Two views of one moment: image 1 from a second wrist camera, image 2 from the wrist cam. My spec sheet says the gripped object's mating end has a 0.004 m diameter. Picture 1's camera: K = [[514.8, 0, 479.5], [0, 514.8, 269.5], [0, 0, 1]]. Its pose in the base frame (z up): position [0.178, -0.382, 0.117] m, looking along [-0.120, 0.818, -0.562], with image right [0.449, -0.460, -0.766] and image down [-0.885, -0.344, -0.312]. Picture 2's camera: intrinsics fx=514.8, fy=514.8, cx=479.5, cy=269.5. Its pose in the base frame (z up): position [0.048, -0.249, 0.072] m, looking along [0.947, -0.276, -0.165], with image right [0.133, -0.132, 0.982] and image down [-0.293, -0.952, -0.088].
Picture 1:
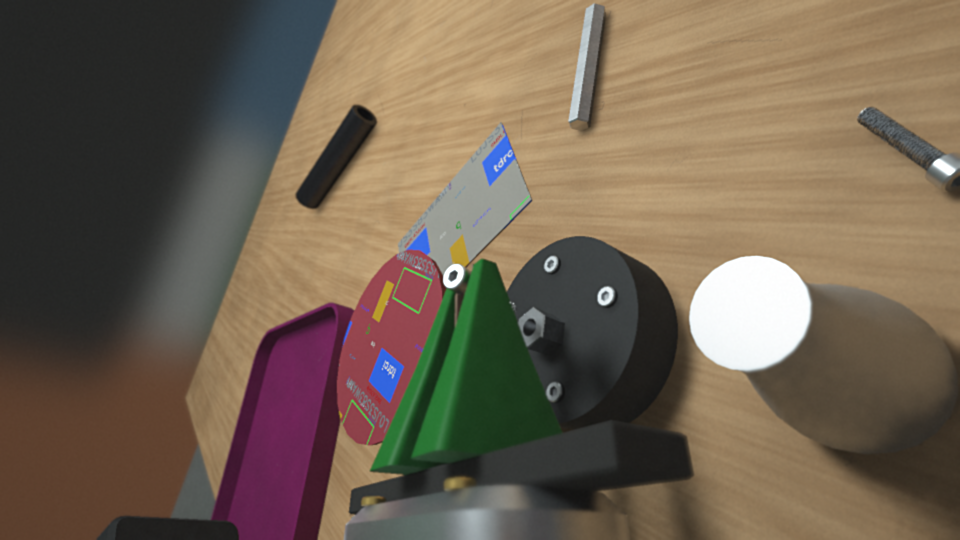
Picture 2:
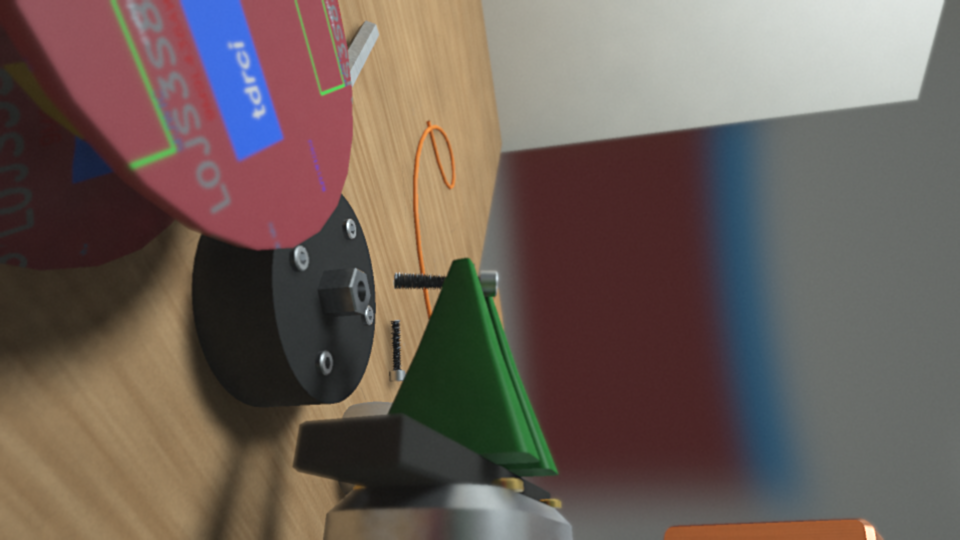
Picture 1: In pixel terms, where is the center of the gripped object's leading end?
(510, 310)
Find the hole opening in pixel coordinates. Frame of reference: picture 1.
(529, 327)
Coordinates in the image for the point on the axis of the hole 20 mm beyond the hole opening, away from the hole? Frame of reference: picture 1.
(470, 306)
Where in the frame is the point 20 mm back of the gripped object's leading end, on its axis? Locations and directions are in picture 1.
(462, 281)
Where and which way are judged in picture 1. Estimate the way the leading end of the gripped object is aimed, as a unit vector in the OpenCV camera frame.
[0.59, 0.39, 0.71]
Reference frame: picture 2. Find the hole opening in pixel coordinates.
(361, 291)
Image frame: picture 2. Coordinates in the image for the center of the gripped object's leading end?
(394, 280)
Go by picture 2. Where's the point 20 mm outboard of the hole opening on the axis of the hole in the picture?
(446, 284)
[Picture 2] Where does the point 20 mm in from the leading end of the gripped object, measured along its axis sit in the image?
(481, 283)
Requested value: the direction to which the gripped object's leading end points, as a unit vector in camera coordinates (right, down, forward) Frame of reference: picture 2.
[-1.00, -0.03, -0.04]
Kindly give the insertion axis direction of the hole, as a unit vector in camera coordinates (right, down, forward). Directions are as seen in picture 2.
[-0.98, 0.09, 0.17]
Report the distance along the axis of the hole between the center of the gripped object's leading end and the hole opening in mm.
7.5 mm
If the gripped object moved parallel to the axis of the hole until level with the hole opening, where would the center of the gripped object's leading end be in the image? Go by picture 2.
(364, 283)
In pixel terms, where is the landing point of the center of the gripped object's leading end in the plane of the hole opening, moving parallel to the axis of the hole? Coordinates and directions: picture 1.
(530, 318)
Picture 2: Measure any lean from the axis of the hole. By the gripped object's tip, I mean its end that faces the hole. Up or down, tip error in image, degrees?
Up 6.8°
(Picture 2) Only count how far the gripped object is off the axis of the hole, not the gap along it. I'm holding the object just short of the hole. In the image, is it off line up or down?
up
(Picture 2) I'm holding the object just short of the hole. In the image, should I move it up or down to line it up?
down
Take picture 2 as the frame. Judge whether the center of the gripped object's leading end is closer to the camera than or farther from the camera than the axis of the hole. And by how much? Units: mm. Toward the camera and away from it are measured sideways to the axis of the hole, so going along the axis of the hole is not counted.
Farther, 1.8 mm
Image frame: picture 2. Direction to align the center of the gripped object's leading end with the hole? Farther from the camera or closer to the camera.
Closer
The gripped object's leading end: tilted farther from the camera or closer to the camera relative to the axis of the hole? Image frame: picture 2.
Closer
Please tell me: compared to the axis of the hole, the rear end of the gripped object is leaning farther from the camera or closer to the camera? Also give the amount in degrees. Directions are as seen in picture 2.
Farther, 12.2 degrees
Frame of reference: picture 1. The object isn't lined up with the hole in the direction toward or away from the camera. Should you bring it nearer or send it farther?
Nearer
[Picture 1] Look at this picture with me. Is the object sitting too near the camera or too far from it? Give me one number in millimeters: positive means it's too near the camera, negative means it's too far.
-0.6 mm
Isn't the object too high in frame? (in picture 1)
Yes
